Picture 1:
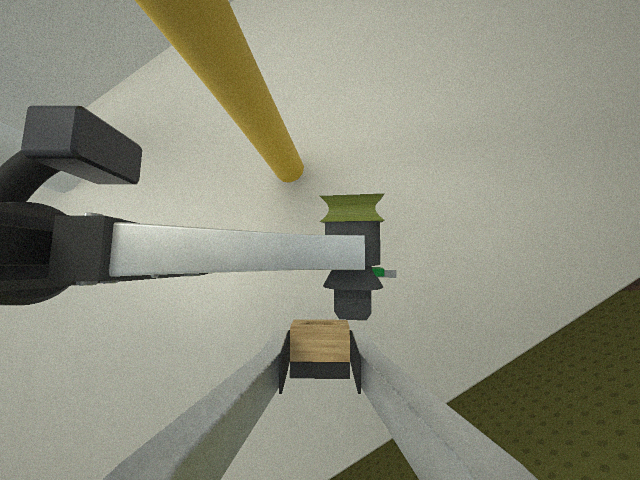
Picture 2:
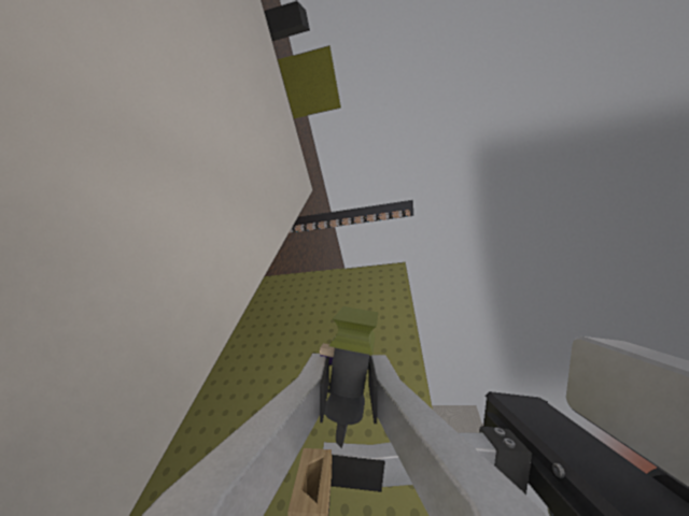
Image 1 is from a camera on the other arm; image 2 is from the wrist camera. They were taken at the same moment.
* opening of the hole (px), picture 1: (320, 322)
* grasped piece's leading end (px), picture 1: (352, 318)
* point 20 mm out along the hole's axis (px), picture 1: (320, 282)
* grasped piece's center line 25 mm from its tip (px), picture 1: (352, 264)
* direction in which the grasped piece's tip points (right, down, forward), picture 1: [0.01, 1.00, 0.02]
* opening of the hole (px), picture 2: (312, 476)
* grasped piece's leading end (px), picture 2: (340, 438)
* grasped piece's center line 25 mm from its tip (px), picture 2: (348, 382)
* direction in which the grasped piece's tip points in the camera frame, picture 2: [-0.14, 0.99, 0.02]
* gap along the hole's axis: 4.4 mm
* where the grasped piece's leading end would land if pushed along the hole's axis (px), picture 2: (340, 448)
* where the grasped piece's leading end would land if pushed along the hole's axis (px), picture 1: (352, 328)
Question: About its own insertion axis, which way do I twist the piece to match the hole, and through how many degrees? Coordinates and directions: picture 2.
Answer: Counterclockwise, through 8 degrees.
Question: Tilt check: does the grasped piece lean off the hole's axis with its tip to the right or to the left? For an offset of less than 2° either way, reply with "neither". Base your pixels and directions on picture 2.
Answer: left
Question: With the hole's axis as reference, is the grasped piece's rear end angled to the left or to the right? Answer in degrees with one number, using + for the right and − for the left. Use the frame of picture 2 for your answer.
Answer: 6
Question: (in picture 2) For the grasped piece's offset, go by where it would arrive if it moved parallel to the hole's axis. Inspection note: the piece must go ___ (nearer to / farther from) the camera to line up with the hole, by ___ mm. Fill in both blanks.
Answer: Nearer to, 14.5 mm
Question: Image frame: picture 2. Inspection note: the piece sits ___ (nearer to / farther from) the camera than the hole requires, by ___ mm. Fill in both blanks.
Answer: Farther from, 14.5 mm
